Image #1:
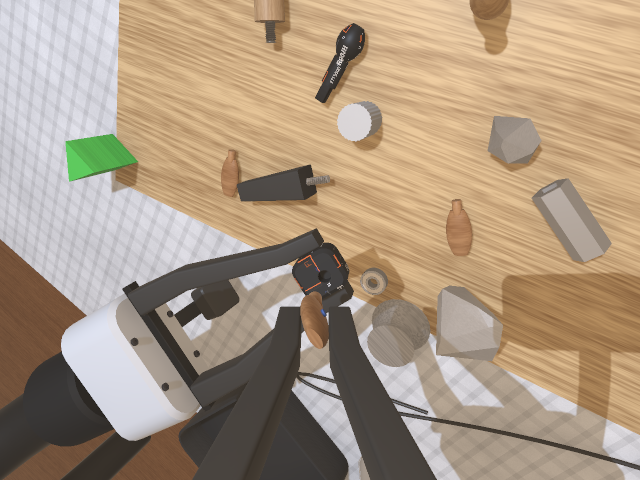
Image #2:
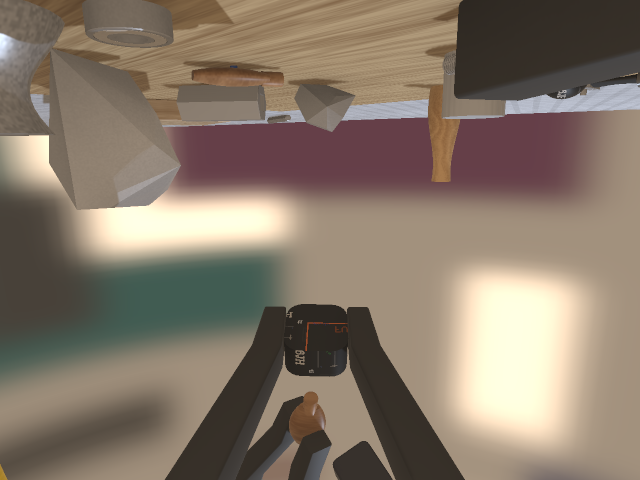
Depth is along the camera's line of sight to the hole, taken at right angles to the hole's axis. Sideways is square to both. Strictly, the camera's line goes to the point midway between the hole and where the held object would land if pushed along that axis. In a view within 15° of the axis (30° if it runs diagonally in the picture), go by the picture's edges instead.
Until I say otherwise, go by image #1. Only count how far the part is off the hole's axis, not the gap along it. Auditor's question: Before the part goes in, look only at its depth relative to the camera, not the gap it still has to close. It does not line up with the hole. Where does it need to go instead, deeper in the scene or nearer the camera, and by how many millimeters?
Nearer the camera, 1.6 mm
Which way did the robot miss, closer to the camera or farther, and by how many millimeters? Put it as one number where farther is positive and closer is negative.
+1.6 mm
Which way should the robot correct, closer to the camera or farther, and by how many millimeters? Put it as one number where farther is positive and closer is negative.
-1.6 mm
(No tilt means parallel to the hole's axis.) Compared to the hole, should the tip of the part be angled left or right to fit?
Right.
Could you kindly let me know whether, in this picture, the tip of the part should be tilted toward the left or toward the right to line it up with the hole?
The tip should be tilted toward the right.
